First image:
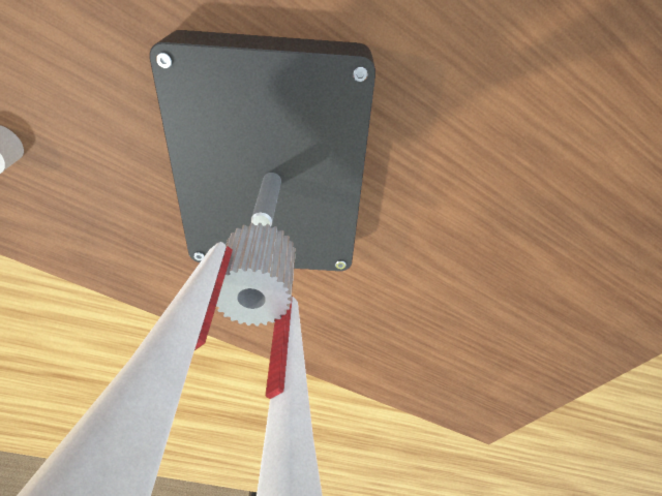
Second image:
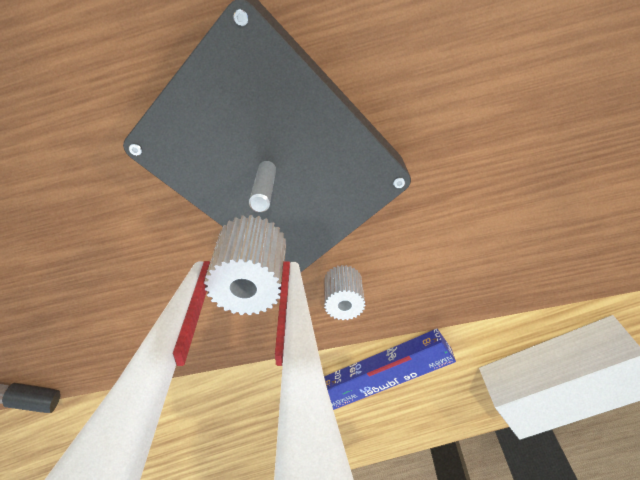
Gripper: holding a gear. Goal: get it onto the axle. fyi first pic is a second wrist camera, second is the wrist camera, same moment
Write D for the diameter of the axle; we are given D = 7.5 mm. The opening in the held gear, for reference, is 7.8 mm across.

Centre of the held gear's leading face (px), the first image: [260, 251]
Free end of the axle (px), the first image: [261, 222]
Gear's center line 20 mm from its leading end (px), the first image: [252, 294]
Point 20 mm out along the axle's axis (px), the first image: [252, 258]
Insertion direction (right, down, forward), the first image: [0.02, -0.63, 0.78]
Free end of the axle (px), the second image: [259, 204]
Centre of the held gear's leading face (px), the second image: [252, 242]
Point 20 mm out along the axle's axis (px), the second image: [252, 234]
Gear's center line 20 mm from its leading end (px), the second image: [244, 285]
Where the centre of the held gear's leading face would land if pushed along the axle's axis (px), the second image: [259, 213]
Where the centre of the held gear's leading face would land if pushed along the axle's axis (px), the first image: [269, 217]

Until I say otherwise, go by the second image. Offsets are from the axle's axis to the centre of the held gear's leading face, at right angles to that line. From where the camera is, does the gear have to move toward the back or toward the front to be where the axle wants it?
front

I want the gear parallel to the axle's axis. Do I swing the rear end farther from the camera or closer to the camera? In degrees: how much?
Closer, 2°

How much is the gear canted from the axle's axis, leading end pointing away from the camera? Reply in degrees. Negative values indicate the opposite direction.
-2

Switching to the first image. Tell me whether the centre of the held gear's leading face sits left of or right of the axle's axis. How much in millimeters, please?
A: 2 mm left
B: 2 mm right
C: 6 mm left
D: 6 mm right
B

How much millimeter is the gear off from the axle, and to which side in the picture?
2 mm to the right
